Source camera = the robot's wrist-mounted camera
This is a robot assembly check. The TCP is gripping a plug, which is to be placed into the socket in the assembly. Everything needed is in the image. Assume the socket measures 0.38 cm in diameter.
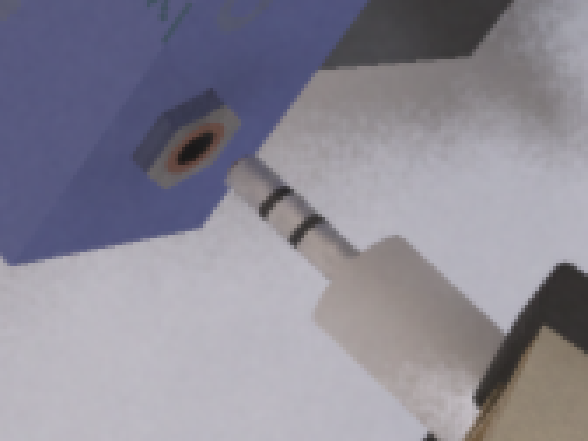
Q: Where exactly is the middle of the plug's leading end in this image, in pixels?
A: (238, 166)
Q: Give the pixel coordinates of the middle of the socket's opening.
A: (195, 147)
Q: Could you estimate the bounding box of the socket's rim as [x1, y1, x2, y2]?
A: [176, 130, 214, 164]
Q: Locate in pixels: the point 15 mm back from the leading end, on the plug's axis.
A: (368, 288)
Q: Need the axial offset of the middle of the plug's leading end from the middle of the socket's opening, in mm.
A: 2.8
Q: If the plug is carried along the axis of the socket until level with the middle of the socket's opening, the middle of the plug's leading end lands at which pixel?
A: (215, 143)
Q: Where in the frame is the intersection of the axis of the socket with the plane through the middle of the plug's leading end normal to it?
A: (219, 171)
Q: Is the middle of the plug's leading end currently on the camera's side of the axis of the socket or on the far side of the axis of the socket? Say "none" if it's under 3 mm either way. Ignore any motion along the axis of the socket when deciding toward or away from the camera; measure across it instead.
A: none
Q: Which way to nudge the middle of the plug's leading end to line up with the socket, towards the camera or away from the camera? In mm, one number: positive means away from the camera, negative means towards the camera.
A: -1.9
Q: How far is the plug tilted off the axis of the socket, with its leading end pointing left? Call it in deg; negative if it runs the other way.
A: 2
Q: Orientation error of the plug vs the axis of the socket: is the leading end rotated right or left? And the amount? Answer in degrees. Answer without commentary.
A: 2° left
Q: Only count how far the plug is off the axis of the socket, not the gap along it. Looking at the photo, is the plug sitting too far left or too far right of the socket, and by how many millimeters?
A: Too far right, 1.4 mm
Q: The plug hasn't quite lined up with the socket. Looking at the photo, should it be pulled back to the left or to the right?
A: It should be pulled back to the left.
